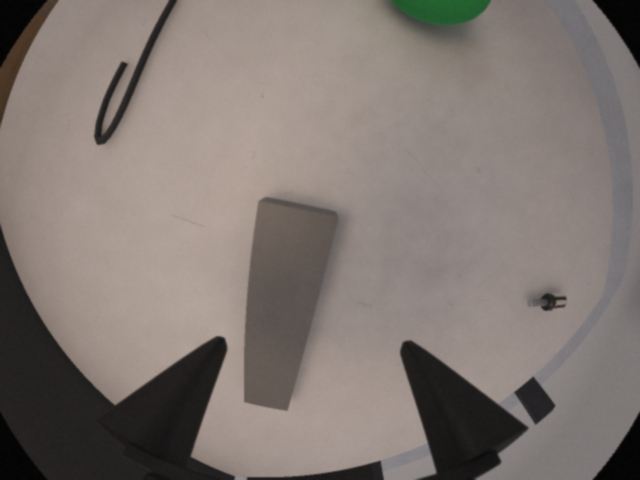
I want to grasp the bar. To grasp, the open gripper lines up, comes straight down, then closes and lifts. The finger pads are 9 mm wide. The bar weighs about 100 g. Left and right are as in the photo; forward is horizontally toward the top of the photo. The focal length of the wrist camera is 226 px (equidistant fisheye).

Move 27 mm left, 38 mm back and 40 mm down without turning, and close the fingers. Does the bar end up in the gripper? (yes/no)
yes

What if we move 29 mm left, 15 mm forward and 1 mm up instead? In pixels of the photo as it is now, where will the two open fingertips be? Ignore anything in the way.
(167, 312) and (343, 329)

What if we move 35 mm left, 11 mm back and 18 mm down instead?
(189, 328) and (327, 341)

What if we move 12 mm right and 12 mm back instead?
(253, 362) and (416, 360)

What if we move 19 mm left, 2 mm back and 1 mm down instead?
(195, 340) and (362, 352)
